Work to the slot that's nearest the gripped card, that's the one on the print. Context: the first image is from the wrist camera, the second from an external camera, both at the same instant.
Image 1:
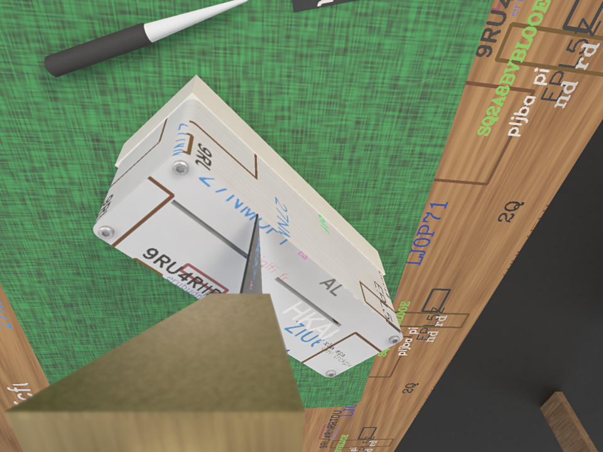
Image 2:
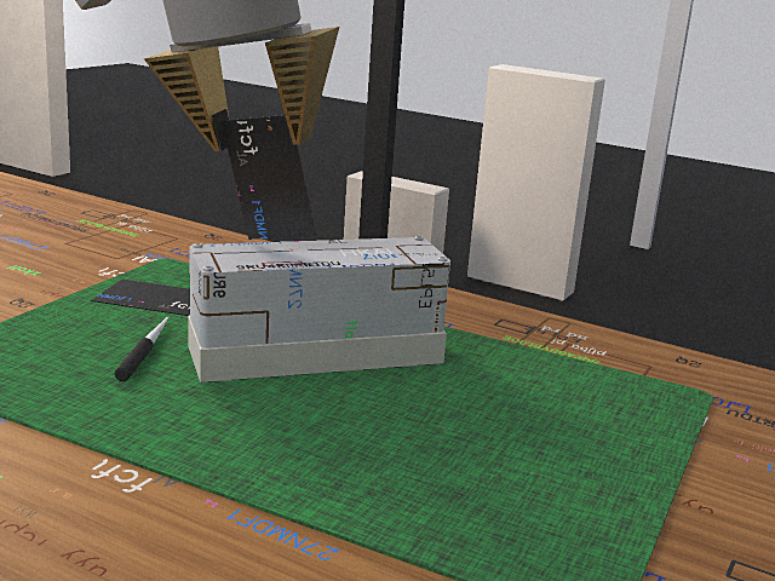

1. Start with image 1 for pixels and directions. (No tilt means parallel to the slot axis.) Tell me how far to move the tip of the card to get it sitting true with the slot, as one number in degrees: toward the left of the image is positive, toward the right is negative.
6.7°

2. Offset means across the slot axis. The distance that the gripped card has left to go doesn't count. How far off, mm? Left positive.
-18.4 mm

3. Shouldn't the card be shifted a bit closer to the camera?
Yes

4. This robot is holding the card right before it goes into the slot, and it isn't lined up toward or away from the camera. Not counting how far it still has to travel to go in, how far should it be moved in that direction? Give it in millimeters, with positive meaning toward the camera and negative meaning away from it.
+10.8 mm

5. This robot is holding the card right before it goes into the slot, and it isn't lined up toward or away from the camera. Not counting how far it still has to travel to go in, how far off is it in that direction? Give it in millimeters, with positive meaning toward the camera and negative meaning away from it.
-10.8 mm

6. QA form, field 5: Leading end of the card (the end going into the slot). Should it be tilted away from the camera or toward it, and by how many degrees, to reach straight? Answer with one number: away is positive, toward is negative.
-11.9°

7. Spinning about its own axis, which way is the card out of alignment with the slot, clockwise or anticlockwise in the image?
It's out clockwise.

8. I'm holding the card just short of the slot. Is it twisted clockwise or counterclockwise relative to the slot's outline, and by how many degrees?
Clockwise, 40.0 degrees.

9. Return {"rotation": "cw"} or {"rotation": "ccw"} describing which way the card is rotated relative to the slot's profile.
{"rotation": "cw"}
